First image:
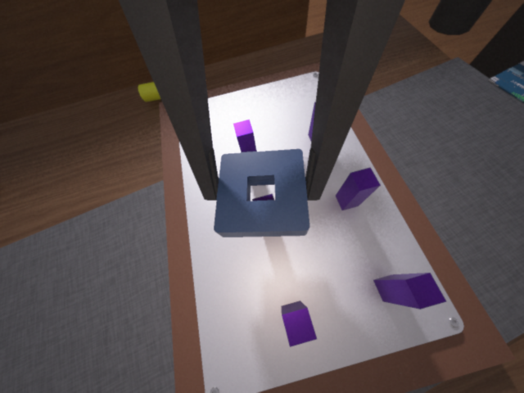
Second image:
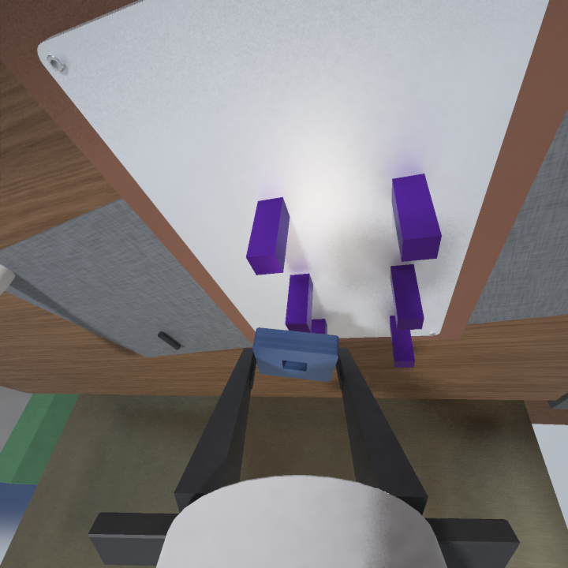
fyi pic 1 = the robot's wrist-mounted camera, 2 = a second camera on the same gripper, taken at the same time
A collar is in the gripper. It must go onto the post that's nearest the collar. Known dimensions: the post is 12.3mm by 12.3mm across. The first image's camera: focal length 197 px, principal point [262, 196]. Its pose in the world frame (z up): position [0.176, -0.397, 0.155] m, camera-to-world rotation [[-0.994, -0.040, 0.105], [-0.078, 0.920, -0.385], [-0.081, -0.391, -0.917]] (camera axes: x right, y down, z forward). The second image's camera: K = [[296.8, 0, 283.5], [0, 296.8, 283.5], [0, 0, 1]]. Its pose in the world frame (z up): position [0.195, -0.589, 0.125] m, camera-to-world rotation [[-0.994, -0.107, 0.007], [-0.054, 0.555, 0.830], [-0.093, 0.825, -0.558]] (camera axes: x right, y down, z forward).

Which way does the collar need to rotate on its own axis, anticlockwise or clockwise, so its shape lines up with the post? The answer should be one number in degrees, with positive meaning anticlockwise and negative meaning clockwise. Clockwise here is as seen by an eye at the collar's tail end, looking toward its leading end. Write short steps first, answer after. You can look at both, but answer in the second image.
Across its leading end, its midline runs from [259, 343] to [334, 351]
Matched to the post, that would run from [261, 347] to [334, 347]
So it's rolled about 14° clockwise
Answer: 14
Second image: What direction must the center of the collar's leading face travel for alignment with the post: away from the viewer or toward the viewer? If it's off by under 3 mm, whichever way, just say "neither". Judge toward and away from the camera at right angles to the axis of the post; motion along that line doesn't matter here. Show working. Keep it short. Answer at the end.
The second image: leading end at [296, 347], post at [298, 328]
The first image: leading end at [263, 196], post at [265, 205]
Let g be the gap along the axis, d the offset away from the second image's camera, and s the offset to the right in the second image
s ≈ -0.2 mm
In the second image it looks 10.3 mm out along the axis: 0.9 g + 0.43 d = 10.3
In the first image it looks 4.8 mm out along the axis: 0.35 g - 0.92 d - 0.18 s = 4.8
Solving: g = 11.8 mm, d = -0.7 mm
Answer: neither
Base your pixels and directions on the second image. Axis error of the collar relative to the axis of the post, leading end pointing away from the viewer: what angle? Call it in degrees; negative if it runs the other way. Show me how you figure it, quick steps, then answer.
If it were straight, the collar would be seen about 68° from end-on
It's seen about 67° from end-on
Its tail end leans 68 - 67 = 1° toward the viewer, so its leading end points away from the viewer
Answer: 1
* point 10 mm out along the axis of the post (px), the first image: [263, 199]
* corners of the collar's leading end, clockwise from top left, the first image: [226, 164], [300, 160], [307, 235], [220, 237]
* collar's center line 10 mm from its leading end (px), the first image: [260, 188]
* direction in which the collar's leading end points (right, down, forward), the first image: [0.11, 0.40, 0.91]
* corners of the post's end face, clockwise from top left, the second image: [285, 324], [306, 323], [311, 332], [290, 333]
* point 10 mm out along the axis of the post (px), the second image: [297, 345]
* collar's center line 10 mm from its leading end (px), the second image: [294, 365]
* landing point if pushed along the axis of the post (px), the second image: [298, 328]
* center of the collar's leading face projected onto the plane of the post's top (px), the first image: [264, 204]
